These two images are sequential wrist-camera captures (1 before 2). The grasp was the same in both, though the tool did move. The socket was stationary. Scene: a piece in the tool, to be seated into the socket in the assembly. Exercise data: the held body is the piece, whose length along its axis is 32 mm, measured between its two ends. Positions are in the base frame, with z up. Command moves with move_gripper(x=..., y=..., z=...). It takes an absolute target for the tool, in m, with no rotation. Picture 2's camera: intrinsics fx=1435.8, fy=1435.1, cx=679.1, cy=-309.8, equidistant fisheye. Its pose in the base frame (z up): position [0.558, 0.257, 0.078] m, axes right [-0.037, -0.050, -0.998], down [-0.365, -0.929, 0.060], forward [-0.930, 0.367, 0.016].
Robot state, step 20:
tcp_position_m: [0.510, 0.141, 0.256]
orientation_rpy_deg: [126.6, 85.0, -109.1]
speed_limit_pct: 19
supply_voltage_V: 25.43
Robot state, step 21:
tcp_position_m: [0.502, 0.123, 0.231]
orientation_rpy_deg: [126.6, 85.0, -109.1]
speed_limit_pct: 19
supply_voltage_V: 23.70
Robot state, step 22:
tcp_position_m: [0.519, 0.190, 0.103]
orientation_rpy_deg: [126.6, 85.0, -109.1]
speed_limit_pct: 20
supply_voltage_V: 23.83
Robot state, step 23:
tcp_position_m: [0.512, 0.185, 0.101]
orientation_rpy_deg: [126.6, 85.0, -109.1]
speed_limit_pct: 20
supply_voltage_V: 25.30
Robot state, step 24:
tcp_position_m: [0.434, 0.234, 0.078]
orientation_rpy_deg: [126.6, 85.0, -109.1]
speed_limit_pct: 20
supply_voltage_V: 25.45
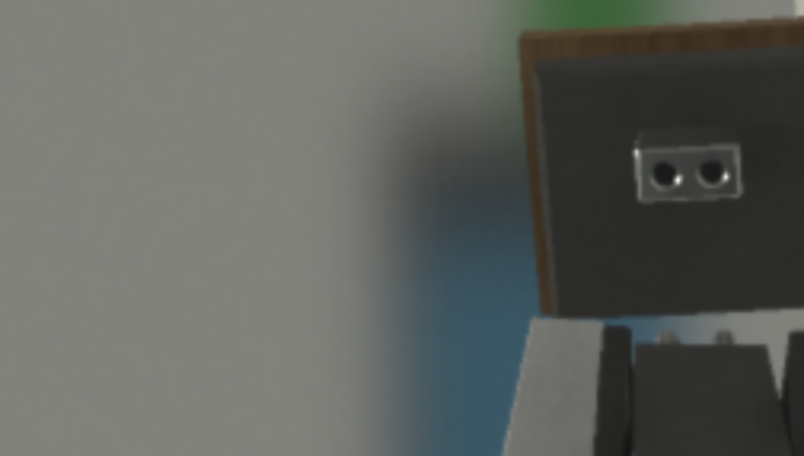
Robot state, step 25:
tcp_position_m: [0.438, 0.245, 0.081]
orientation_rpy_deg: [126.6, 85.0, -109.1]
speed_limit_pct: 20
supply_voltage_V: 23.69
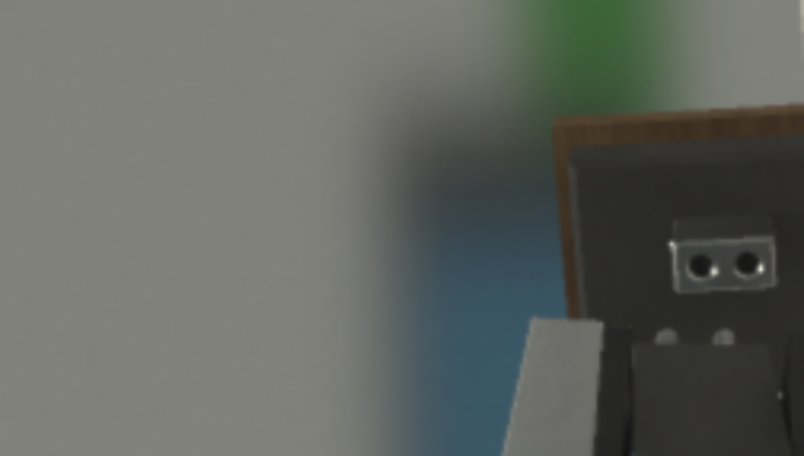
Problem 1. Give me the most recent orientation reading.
[126.6, 85.0, -109.1]
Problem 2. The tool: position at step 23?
[0.512, 0.185, 0.101]
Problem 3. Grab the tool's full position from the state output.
[0.438, 0.245, 0.081]
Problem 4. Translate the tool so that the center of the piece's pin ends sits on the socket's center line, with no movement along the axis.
move_gripper(x=0.437, y=0.241, z=0.078)
